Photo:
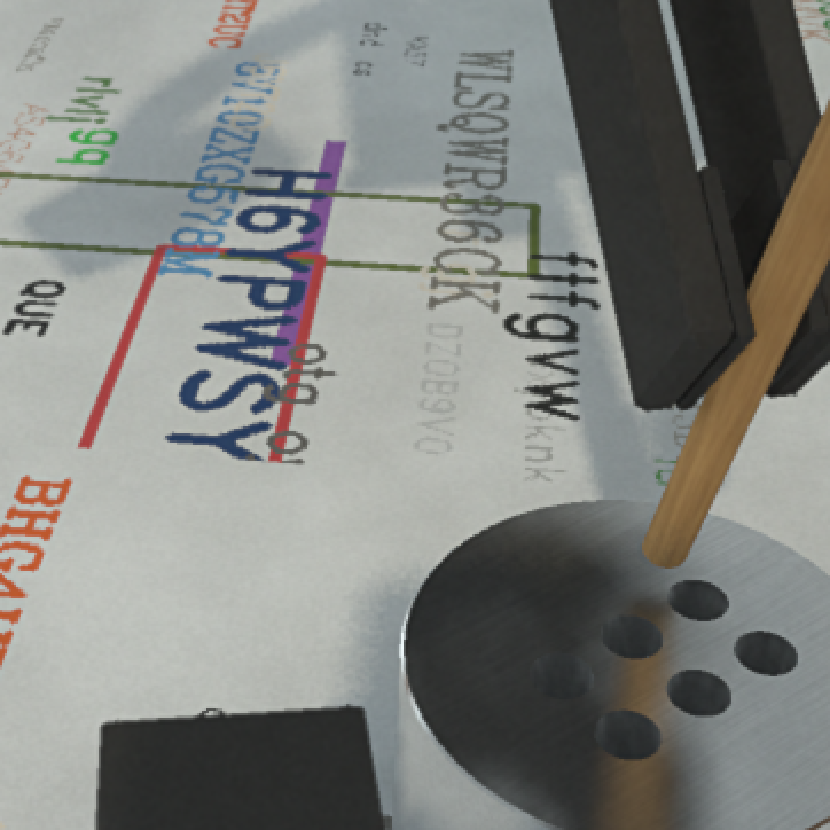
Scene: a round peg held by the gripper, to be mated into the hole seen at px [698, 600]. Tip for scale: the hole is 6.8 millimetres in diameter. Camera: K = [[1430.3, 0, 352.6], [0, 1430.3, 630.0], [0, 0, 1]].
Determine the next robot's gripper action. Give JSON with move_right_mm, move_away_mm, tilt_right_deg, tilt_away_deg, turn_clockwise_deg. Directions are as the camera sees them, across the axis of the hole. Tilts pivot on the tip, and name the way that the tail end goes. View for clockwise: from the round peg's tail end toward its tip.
{"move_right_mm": 4.8, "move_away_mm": -2.1, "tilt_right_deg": -7, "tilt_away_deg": 13, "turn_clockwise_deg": 0}
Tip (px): (665, 549)
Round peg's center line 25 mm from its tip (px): (729, 405)
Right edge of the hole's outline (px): (728, 606)
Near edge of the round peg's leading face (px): (659, 567)
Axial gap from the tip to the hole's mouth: 4.5 mm
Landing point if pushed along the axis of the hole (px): (658, 578)
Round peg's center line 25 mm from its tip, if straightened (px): (706, 359)
